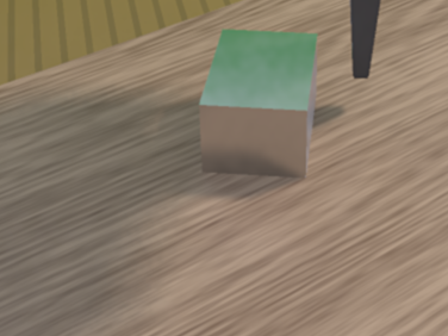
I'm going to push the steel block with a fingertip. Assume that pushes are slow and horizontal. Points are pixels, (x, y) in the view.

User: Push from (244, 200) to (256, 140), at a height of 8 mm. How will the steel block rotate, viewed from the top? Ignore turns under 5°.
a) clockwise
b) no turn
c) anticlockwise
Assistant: b

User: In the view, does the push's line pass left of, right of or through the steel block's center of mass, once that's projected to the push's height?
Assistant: Through it

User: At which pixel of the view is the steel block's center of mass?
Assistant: (262, 100)

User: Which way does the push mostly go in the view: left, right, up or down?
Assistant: up
